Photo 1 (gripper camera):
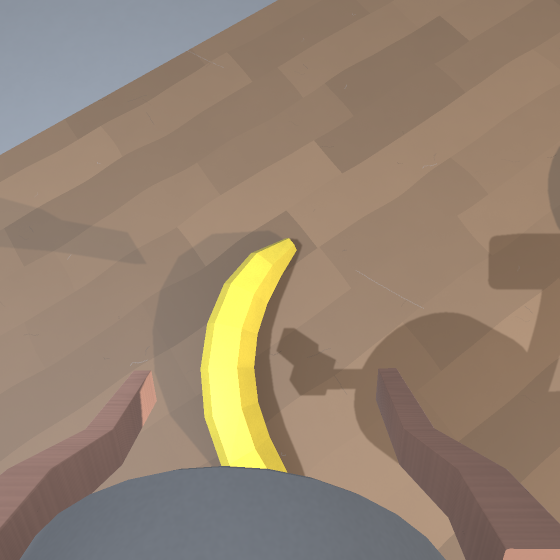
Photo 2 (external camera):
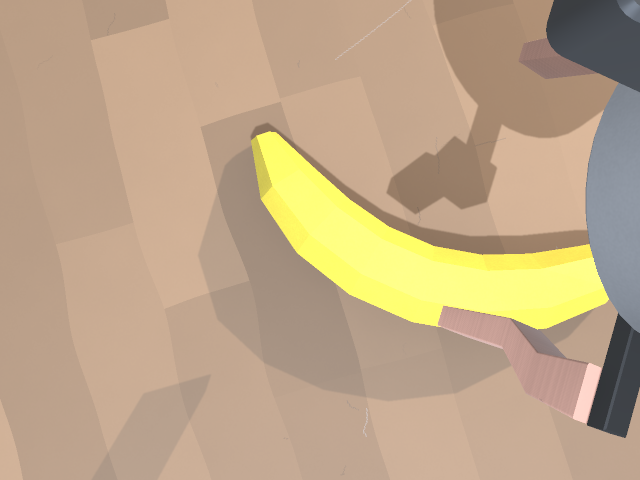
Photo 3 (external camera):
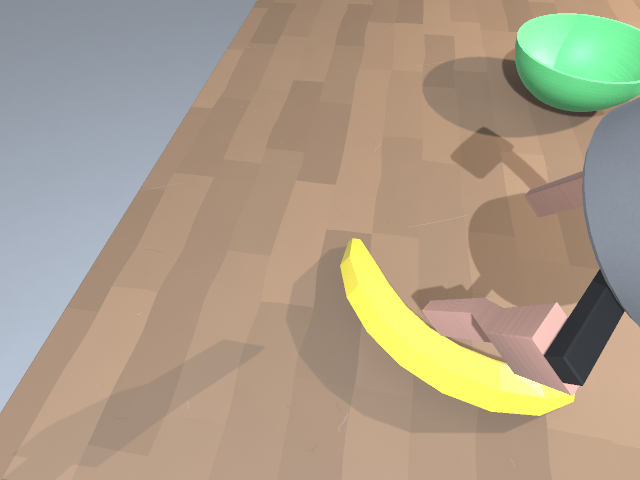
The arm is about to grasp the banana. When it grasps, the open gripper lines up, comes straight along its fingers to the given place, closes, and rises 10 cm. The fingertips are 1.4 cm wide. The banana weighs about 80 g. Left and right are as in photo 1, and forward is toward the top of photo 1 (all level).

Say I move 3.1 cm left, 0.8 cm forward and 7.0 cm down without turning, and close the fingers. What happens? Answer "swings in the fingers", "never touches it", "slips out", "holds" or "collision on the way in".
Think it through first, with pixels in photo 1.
Open fingertips: [149, 366] and [291, 364]
Their height above the table: 1.6 cm
Way in: clear.
The fingers overlap it by 1.8 cm from their tips.
Width at the pads: 3.0 cm
Once gripped, the pads press on it about 10° from head-on.
Weight: about 80 g
Center of mass: [243, 367]
The pads can hold that.
Answer: holds

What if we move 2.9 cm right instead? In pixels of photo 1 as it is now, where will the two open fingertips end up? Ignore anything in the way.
[232, 386] and [458, 384]

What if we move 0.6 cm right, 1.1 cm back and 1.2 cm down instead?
[178, 413] and [387, 412]
